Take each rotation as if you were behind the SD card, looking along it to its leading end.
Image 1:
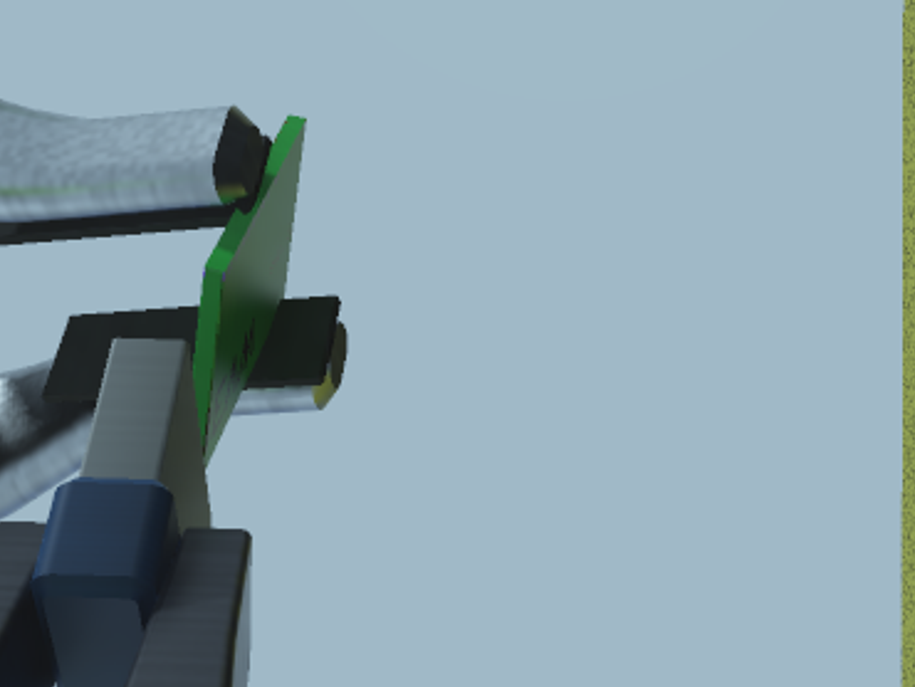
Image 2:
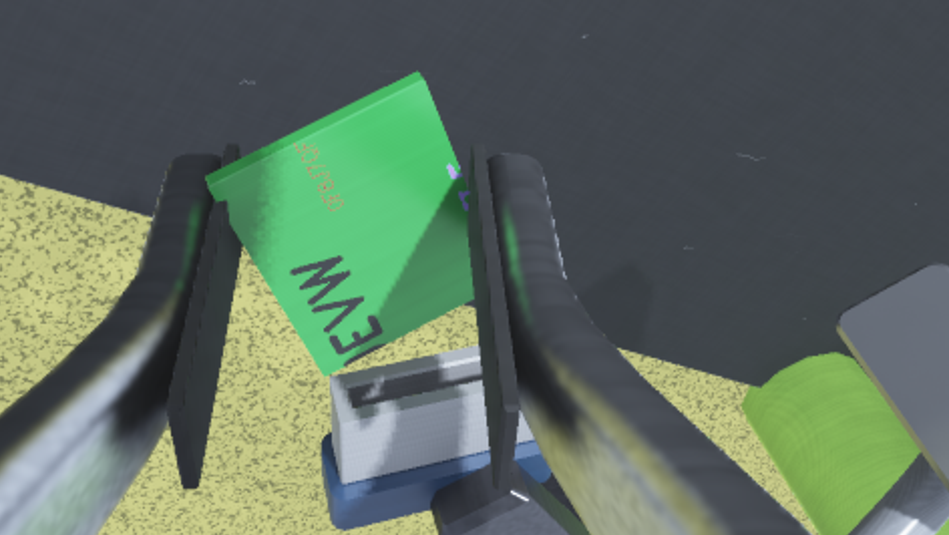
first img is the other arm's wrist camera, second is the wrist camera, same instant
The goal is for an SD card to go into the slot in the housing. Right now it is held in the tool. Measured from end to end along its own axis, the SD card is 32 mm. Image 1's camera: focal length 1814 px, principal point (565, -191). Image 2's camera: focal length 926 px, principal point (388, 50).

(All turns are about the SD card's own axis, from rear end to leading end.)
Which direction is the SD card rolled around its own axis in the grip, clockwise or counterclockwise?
counterclockwise
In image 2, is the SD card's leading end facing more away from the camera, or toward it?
away
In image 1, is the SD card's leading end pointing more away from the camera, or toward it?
toward
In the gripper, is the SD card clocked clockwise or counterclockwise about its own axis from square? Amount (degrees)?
counterclockwise, 19°
